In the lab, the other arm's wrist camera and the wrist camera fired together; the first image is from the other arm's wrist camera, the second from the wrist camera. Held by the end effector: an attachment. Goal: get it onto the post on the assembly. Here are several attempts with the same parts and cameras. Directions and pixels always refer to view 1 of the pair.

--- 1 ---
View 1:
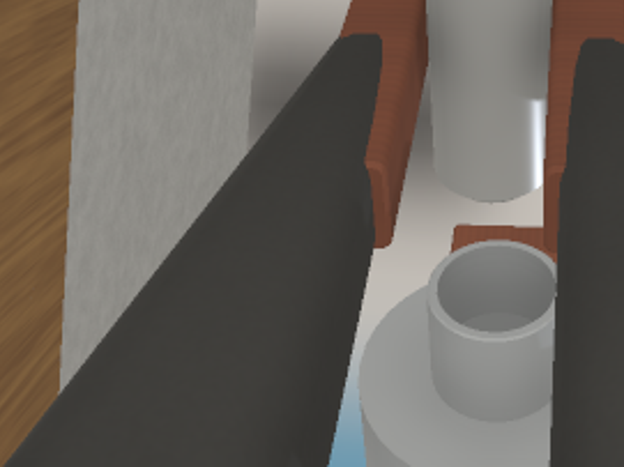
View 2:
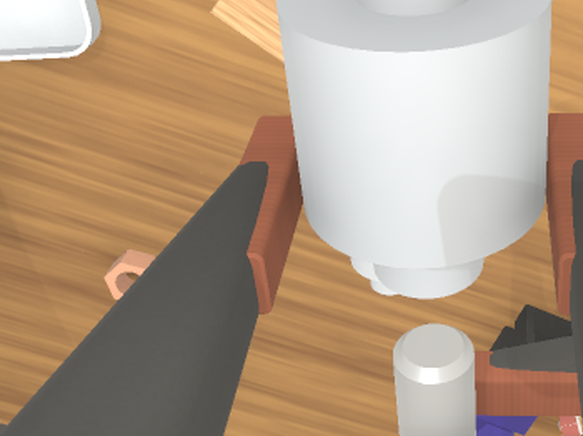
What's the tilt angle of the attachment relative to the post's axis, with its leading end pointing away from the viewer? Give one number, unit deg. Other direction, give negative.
0
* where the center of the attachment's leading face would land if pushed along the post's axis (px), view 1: [493, 173]

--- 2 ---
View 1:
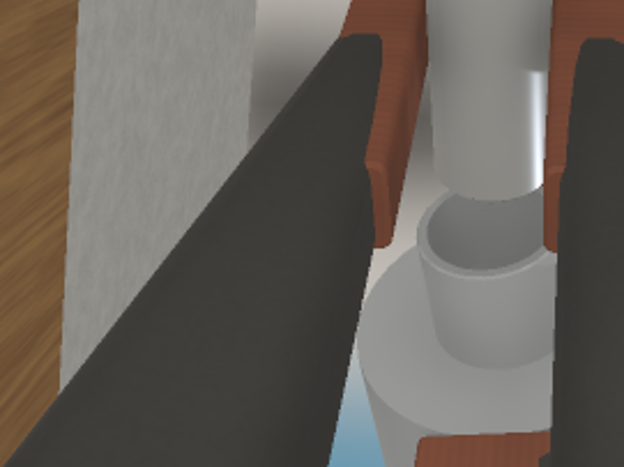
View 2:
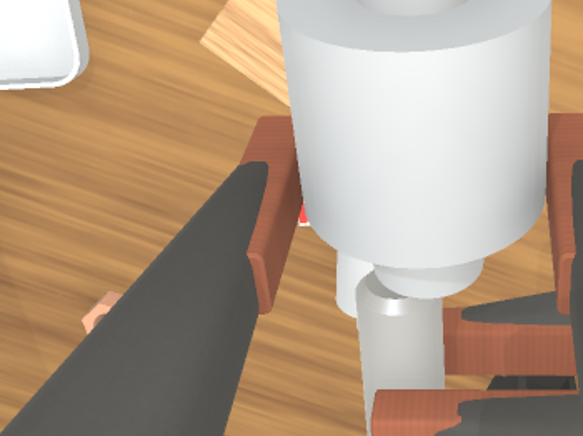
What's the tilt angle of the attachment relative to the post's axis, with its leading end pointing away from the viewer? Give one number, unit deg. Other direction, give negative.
1
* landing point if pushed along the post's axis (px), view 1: [489, 202]

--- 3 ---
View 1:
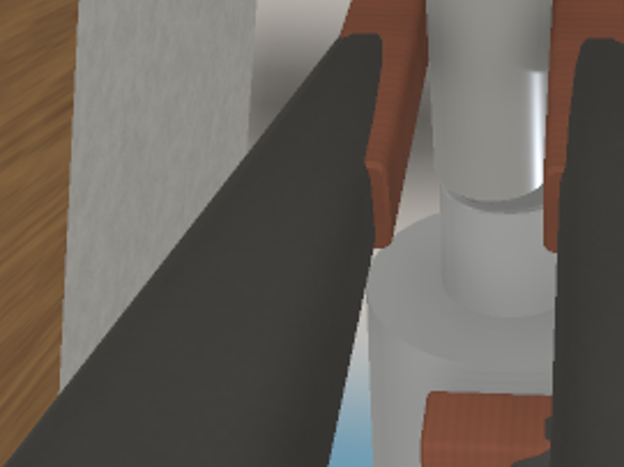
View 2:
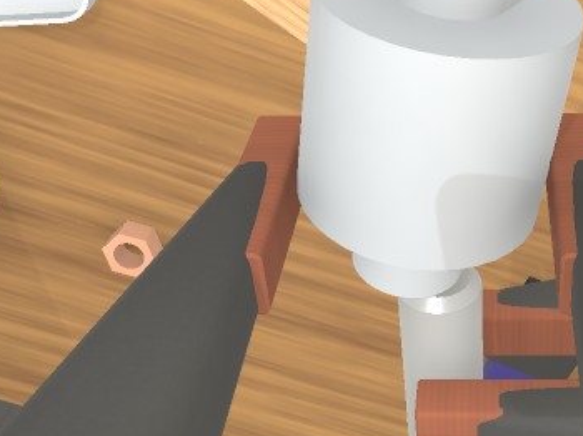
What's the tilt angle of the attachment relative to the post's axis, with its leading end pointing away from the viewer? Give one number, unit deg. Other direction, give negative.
10
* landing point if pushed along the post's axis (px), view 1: [510, 148]

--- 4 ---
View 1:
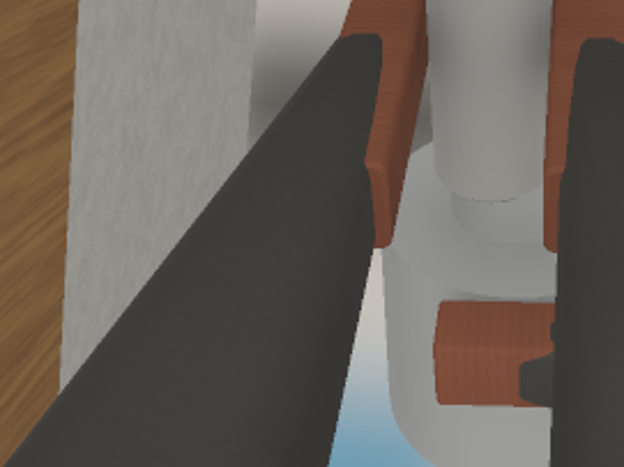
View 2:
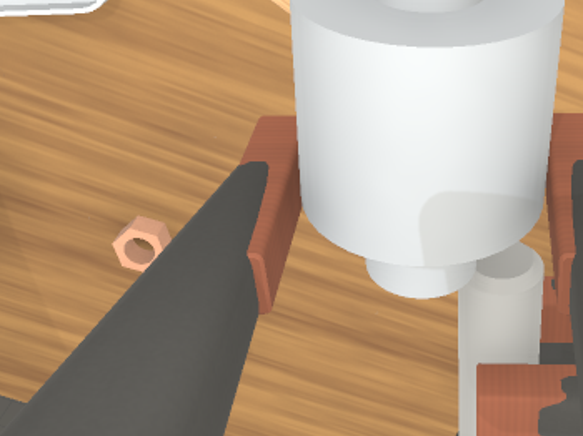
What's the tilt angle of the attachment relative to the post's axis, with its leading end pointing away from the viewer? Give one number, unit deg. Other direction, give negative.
2
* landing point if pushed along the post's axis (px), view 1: [517, 109]

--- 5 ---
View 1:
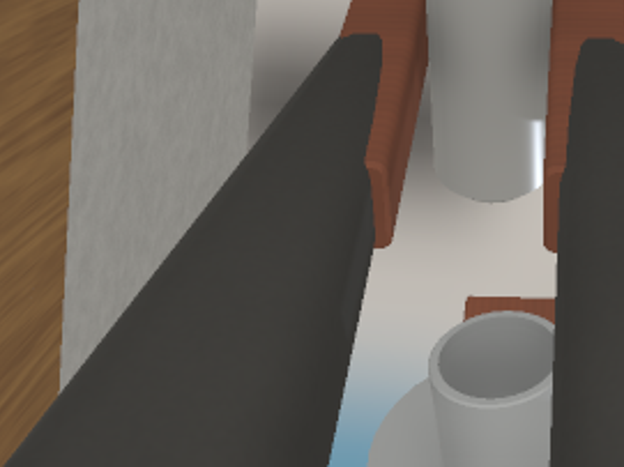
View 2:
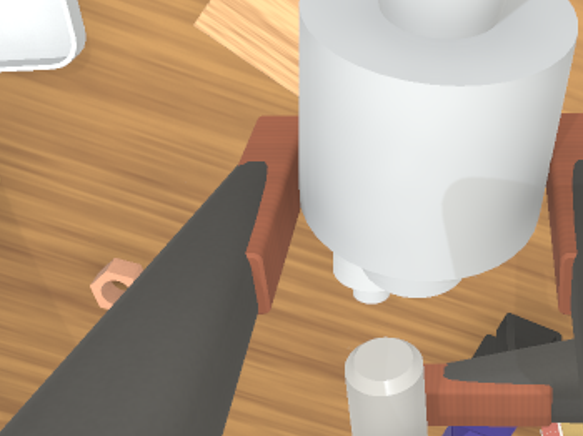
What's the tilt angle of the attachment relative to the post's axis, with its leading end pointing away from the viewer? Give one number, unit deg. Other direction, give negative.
8
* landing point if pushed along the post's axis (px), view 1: [495, 211]

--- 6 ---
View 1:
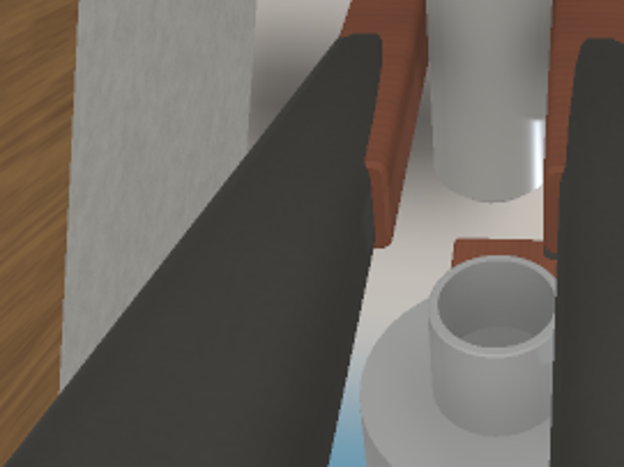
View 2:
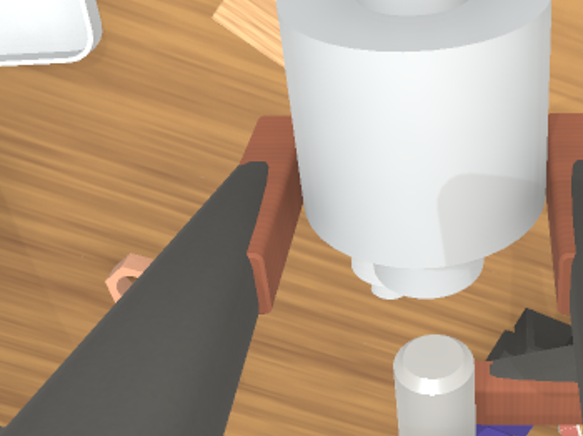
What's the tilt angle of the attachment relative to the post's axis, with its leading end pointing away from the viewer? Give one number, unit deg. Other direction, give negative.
0
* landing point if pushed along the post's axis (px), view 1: [493, 174]
